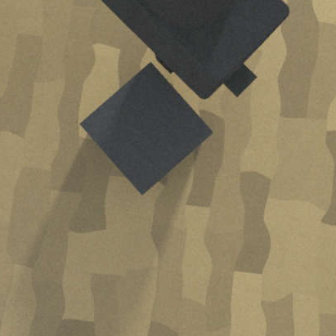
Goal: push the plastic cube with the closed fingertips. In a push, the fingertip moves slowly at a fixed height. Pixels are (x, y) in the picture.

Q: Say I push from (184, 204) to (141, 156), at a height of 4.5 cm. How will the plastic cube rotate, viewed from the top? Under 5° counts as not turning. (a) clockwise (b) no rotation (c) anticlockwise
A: a
